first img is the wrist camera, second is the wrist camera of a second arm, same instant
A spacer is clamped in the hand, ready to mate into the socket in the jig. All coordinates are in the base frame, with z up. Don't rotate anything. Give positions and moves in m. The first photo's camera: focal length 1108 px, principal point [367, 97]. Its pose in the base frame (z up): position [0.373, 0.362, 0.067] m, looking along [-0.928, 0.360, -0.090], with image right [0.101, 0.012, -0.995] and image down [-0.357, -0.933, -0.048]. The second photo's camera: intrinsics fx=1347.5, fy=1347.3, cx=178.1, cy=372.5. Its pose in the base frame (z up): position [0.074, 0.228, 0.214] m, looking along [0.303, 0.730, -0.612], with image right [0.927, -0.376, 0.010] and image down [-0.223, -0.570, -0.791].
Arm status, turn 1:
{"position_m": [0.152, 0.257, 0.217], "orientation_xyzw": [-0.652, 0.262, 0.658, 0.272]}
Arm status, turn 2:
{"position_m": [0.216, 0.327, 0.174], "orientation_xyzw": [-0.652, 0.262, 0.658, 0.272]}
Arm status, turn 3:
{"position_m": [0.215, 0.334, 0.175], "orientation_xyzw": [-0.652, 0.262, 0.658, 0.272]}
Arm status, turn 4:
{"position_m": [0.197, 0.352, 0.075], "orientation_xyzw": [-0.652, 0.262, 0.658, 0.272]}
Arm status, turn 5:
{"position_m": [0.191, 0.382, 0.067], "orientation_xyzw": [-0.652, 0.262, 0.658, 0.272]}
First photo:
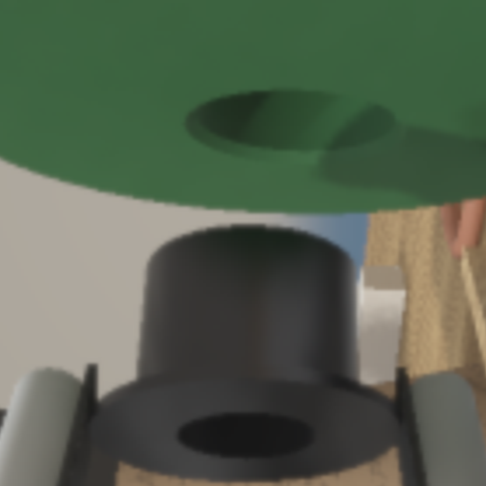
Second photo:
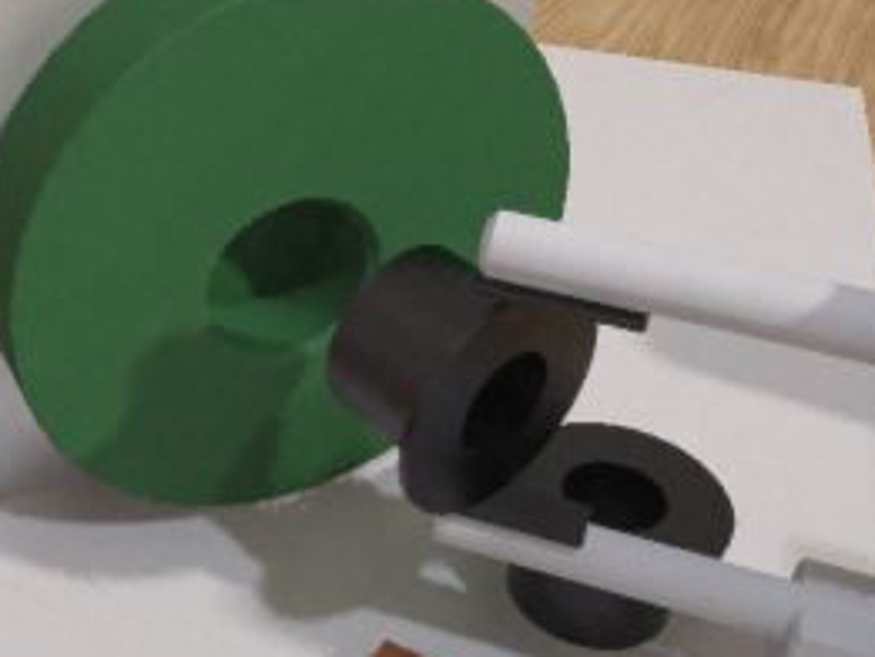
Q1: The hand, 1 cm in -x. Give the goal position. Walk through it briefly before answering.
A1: Now at [0.191, 0.382, 0.067]
Move by [-0.010, 0.000, 0.000]
x: 0.191 - 0.010 = 0.181
y: 0.382 + 0.000 = 0.382
z: 0.067 + 0.000 = 0.067
=> [0.181, 0.382, 0.067]
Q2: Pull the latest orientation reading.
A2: [-0.652, 0.262, 0.658, 0.272]
